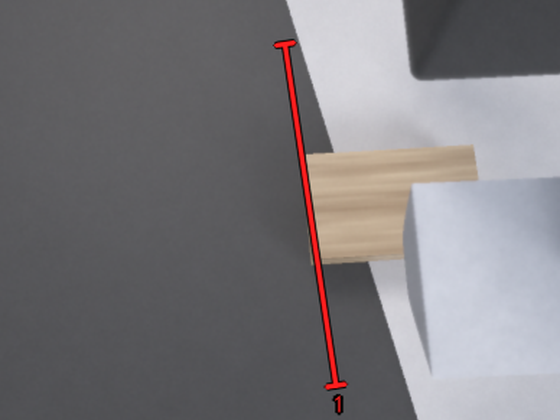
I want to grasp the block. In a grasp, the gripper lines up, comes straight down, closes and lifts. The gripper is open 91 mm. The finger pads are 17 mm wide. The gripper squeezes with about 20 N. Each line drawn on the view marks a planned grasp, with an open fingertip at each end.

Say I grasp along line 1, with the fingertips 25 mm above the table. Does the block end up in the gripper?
No
